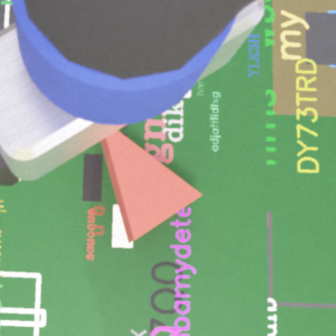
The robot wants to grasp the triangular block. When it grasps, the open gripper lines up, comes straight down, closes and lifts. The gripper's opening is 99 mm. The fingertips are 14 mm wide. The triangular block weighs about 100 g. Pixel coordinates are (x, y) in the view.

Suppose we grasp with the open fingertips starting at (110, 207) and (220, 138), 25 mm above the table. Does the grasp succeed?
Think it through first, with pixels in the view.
Way in: clear.
The fingers overlap it by 17 mm from their tips.
Width at the pads: 46 mm
Once gripped, the pads press on it about 20° from head-on.
Weight: about 100 g
Center of mass: (142, 187), 0 mm horizontally from the middle of where it's gripped
The pads can hold that.
Answer: Yes
